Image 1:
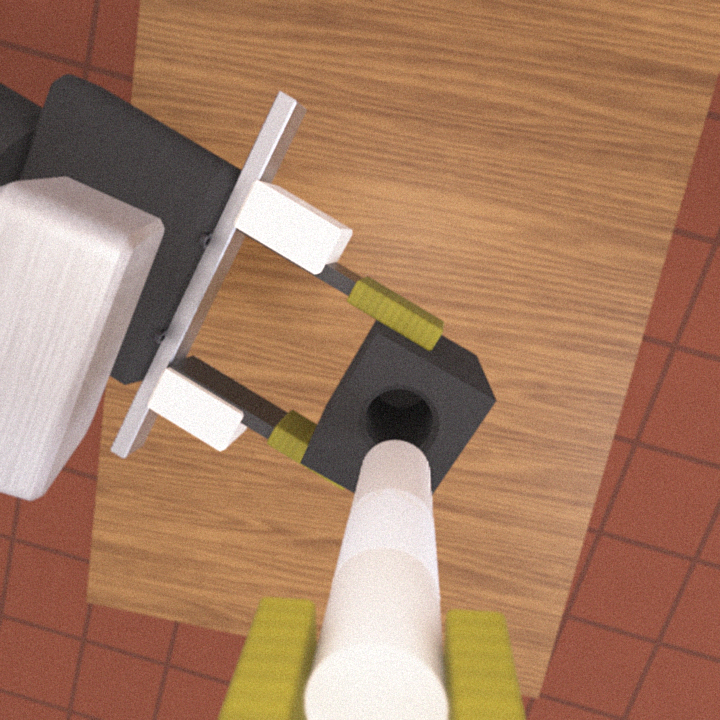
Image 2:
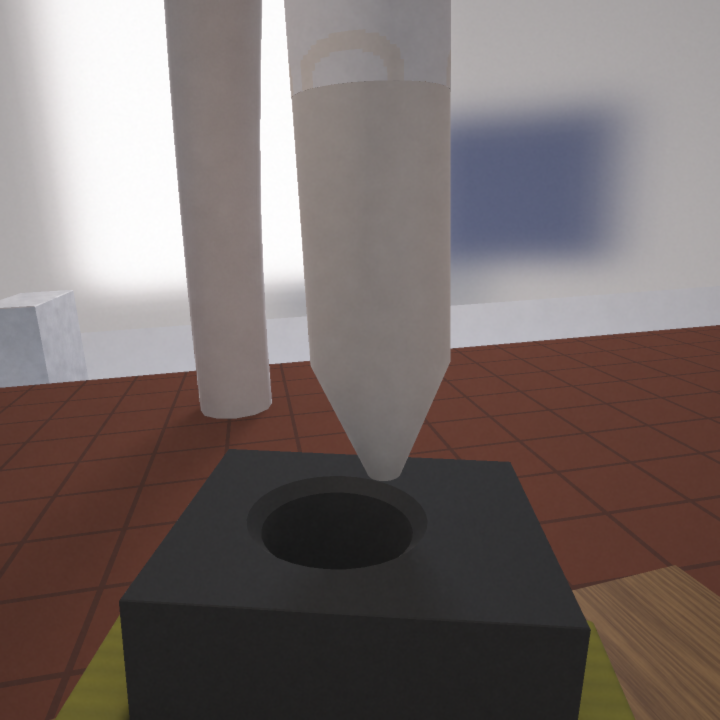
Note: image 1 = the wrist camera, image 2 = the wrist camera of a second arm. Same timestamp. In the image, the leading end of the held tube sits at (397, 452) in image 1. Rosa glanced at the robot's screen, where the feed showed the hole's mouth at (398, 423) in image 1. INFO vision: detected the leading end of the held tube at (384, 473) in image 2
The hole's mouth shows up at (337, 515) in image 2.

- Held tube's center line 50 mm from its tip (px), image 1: (389, 542)
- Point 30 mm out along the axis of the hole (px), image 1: (395, 471)
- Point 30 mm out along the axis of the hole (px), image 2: (341, 277)
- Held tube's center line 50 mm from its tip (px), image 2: (368, 42)
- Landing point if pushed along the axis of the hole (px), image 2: (383, 506)
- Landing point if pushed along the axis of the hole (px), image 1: (397, 445)
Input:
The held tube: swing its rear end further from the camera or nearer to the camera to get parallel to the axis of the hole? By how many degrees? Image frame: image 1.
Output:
Further, 4.4°
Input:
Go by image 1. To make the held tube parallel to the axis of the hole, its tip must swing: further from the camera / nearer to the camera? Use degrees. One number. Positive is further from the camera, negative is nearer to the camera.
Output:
-4.4
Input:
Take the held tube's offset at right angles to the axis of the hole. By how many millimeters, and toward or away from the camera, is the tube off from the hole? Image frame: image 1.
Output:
6.5 mm away from the camera.
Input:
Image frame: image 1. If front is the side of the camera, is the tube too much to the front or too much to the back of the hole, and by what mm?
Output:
Too much to the back, 6.5 mm.
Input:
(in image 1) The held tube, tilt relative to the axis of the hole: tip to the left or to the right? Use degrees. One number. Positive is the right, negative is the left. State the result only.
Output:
0.4
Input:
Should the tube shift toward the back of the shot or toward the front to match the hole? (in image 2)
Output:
Toward the front
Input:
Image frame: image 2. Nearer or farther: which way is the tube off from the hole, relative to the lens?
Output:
Farther
